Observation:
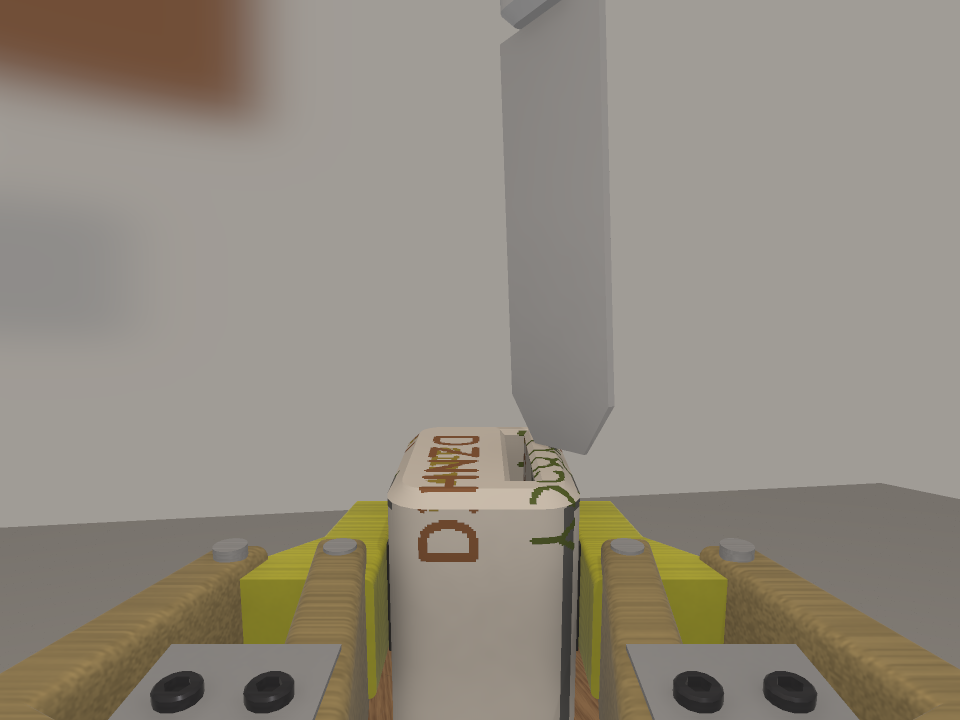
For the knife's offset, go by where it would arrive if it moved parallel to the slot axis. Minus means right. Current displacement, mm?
-6.7 mm
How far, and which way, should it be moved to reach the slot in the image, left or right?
6.7 mm left
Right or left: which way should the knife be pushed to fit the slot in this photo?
It should be pushed to the left.
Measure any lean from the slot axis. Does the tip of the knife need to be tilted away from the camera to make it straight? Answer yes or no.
yes
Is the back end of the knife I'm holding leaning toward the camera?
No.
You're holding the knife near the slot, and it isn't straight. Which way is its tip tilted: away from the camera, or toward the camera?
toward
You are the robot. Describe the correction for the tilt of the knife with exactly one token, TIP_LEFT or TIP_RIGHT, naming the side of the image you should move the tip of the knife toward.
TIP_LEFT
